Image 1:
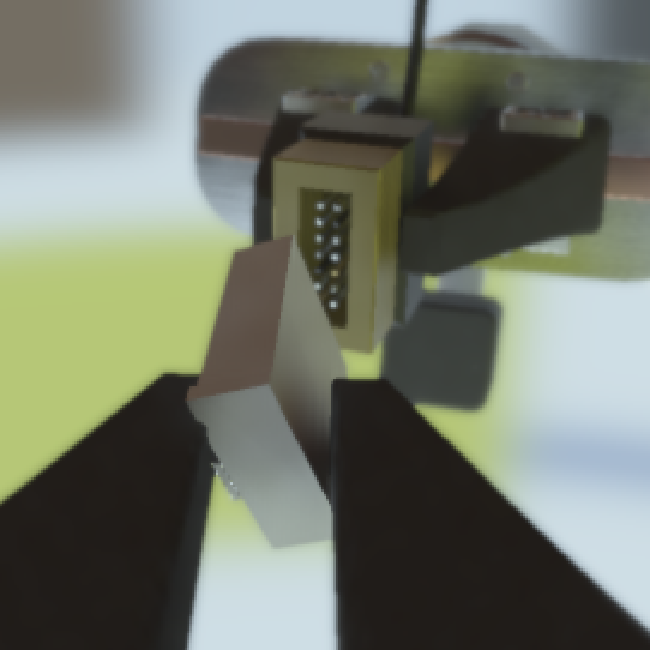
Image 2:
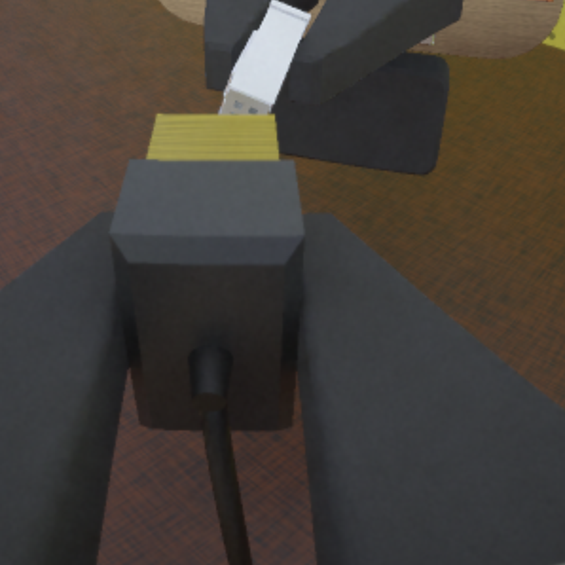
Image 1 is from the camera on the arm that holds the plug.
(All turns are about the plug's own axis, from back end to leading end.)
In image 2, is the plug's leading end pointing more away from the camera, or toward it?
toward
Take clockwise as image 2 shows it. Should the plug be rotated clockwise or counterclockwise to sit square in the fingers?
counterclockwise
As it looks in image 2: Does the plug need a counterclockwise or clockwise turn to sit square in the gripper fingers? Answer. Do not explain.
counterclockwise
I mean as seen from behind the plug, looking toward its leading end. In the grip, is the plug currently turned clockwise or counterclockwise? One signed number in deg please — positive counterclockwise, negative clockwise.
20
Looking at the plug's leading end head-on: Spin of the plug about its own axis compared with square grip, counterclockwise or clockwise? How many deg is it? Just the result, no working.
clockwise, 20 deg
